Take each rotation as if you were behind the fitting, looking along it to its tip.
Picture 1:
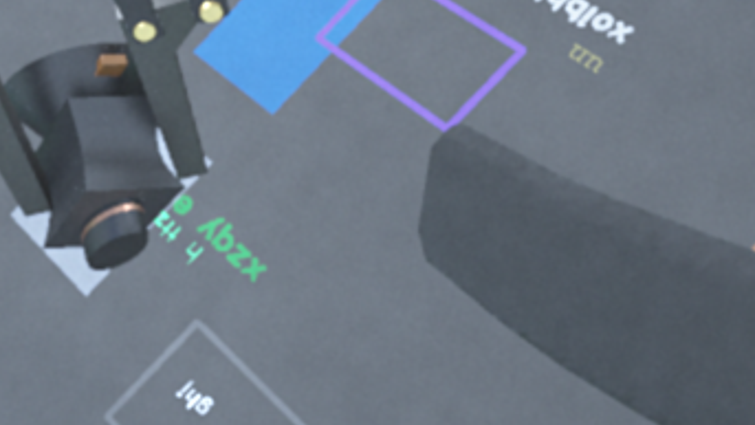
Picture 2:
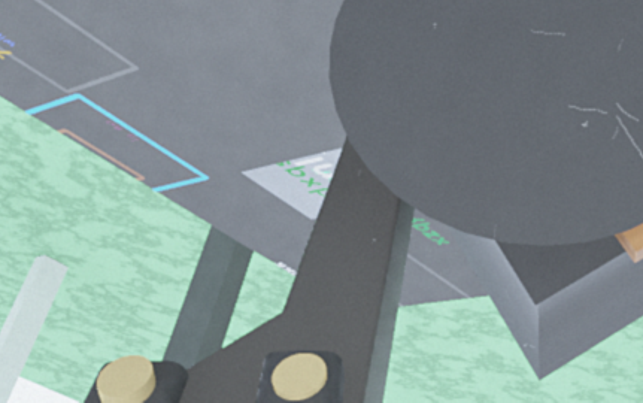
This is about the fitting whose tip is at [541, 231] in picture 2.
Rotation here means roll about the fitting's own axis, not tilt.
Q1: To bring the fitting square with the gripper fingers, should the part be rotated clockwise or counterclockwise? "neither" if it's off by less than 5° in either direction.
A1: clockwise
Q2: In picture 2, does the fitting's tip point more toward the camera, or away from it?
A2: away
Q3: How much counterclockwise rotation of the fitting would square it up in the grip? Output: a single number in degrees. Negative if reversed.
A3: -31
